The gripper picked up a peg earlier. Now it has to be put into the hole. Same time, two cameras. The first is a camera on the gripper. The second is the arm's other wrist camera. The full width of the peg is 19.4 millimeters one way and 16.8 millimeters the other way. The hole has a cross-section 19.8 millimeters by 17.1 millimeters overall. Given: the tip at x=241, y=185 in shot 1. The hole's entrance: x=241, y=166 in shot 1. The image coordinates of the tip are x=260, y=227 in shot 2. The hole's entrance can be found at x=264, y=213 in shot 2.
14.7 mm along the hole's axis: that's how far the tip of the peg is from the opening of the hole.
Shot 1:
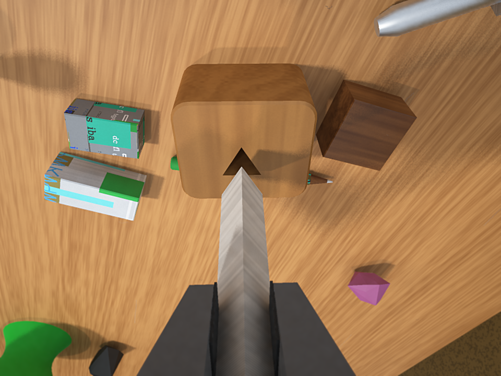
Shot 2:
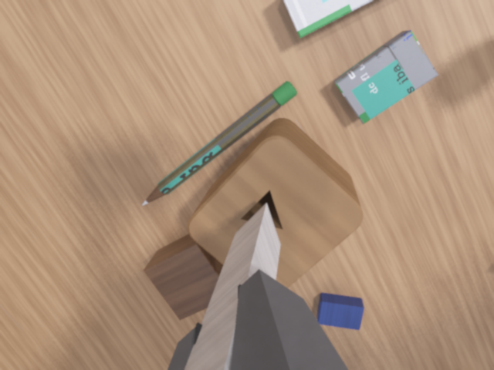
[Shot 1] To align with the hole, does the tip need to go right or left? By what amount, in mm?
0 mm
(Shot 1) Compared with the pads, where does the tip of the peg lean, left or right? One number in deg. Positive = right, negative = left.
0
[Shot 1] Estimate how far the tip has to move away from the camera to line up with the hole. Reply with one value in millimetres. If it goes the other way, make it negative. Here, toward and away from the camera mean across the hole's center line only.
0
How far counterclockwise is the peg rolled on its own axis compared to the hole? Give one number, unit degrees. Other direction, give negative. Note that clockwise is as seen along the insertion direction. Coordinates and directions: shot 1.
0
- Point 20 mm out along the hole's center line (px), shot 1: x=242, y=193
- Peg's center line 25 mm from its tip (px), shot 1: x=242, y=225
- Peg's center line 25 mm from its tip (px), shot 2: x=253, y=257
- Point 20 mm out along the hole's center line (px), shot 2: x=259, y=232
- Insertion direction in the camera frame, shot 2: [0.14, -0.33, 0.93]
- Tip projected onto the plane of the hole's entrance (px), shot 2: x=264, y=213
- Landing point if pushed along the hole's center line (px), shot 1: x=241, y=166
